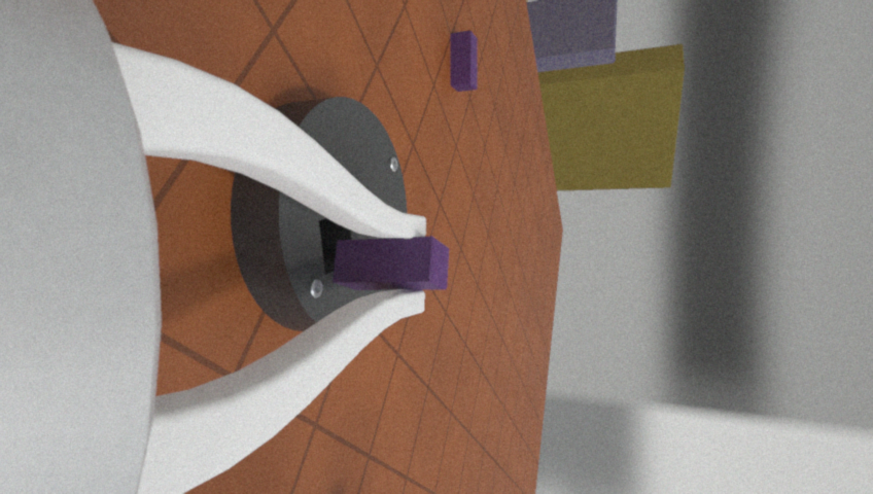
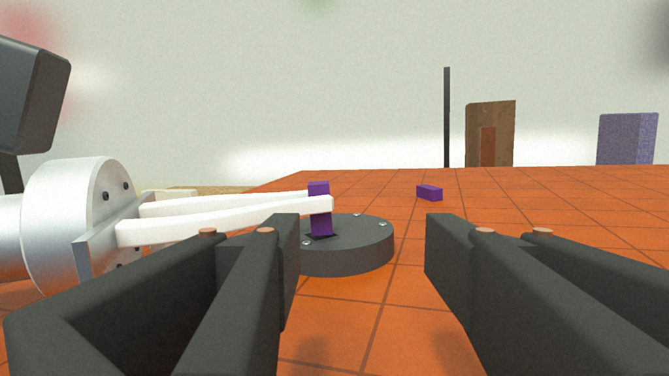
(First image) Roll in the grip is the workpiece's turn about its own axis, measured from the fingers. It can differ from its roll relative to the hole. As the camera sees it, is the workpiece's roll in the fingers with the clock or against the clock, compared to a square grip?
with the clock
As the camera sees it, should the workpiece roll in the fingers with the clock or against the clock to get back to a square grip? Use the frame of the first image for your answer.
against the clock
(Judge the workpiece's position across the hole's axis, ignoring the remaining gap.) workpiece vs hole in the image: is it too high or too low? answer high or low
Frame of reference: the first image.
low
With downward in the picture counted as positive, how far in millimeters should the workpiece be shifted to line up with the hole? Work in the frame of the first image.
-8.2 mm
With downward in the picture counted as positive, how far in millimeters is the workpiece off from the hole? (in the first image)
+8.2 mm
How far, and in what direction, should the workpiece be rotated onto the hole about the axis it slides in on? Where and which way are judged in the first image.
27 degrees counterclockwise
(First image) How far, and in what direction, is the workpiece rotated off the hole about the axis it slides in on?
27 degrees clockwise
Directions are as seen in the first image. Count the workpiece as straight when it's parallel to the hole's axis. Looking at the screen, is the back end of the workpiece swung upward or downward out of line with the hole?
upward
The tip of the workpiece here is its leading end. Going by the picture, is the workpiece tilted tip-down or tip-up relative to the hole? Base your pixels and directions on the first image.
tip-down
